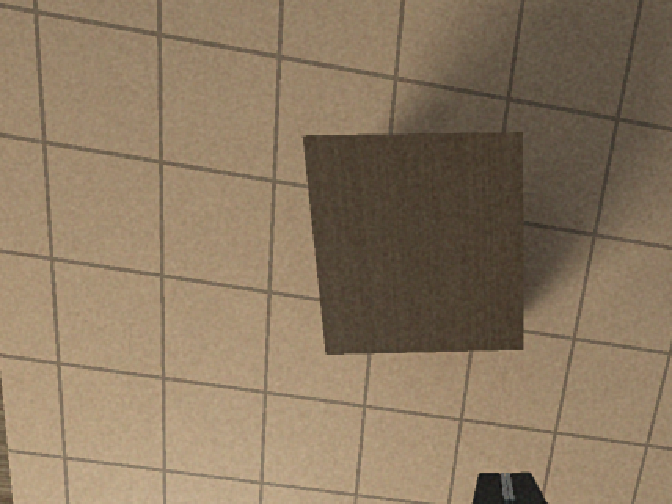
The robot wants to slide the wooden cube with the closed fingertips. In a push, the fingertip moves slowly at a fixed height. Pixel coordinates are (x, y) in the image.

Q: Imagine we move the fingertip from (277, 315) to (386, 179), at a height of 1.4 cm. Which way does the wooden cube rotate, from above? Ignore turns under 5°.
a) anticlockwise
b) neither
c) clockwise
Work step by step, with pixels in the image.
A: In the image, it goes mostly up.
The center of mass is at (428, 253). Projected to the push's height, it's at (432, 255).
The push's line passes left of the center of mass.
Pushing up, left of the center of mass, turns it clockwise.
Answer: c
